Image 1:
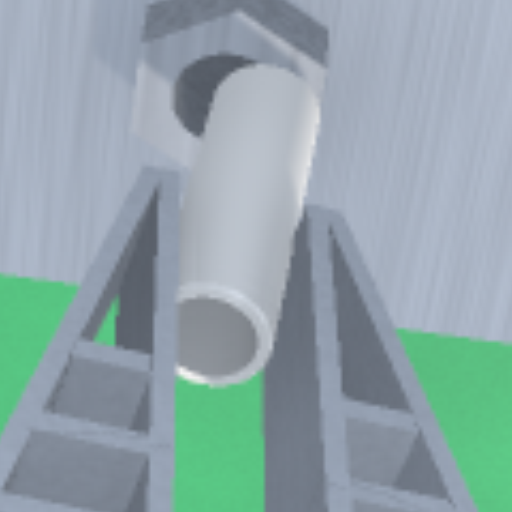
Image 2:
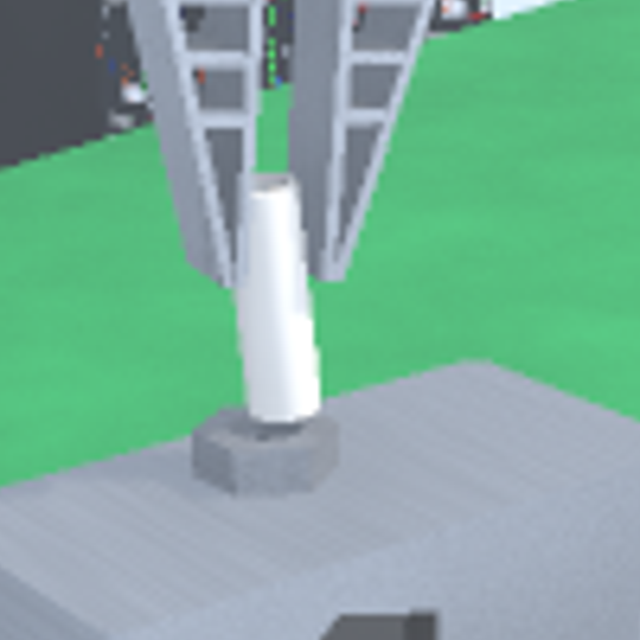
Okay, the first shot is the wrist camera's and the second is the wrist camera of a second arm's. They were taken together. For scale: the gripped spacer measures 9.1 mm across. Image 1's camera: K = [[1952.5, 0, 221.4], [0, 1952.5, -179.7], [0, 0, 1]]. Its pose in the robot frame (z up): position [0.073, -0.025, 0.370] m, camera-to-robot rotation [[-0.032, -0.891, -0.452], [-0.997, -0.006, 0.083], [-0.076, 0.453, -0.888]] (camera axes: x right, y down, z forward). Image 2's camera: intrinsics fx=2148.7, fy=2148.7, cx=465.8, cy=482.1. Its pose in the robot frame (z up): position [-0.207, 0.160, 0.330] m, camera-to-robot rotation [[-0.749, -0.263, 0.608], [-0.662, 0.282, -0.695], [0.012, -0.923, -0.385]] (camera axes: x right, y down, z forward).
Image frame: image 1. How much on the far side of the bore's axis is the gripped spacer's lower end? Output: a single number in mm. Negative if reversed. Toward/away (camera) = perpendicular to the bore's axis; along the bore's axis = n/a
-0.5

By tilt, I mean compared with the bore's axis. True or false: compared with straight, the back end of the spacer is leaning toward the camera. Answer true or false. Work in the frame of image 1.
true

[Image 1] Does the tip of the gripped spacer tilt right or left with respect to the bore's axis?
right

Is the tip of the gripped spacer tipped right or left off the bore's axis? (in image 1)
right

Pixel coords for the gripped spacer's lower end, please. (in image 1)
[266, 111]

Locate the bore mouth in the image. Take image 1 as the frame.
[227, 100]

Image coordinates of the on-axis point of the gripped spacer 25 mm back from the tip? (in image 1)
[218, 299]

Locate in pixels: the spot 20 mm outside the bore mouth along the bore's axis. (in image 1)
[207, 252]

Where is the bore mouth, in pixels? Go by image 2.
[265, 426]

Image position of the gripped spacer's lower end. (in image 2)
[284, 407]

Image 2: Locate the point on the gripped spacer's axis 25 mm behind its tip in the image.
[262, 217]

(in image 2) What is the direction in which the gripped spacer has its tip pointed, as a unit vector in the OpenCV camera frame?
[0.07, 0.91, 0.42]

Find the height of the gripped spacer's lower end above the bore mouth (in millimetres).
1.5 mm

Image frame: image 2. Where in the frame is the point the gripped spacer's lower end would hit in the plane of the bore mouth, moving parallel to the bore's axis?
[285, 418]

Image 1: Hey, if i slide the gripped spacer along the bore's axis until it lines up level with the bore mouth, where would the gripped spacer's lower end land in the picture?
[267, 100]

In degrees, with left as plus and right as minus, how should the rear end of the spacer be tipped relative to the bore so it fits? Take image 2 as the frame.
-5°

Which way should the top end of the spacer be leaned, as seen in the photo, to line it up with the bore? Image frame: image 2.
Right
